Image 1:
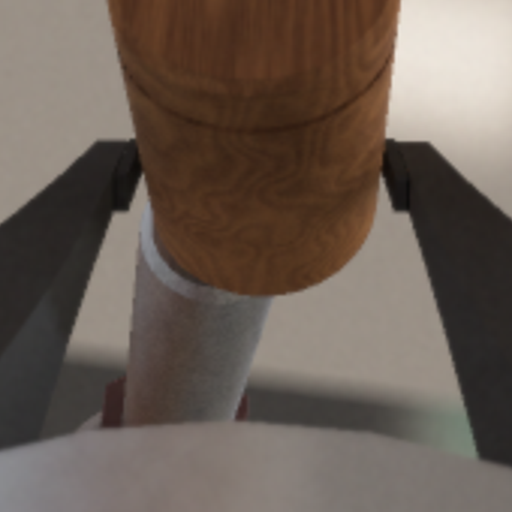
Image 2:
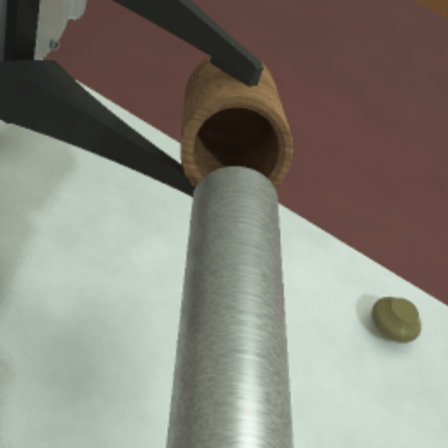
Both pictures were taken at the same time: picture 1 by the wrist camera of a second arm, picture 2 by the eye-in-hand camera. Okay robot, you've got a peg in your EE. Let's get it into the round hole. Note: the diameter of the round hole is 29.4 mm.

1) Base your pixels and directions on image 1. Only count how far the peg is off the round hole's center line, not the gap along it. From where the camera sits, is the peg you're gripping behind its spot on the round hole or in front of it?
Behind
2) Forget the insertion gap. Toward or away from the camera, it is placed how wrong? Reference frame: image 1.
Too far away from the camera
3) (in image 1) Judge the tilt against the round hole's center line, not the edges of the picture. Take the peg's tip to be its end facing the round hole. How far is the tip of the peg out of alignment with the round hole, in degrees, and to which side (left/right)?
9 degrees, right
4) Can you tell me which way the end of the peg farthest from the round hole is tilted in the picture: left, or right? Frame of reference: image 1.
Left
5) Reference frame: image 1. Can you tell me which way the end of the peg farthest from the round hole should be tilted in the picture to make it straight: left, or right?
Right
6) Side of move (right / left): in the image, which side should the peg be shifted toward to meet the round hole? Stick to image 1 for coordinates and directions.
Right
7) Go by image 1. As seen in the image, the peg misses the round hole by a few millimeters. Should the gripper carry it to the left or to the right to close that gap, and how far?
To the right, 8.8 mm
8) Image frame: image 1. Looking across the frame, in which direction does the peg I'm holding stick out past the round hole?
To the left.
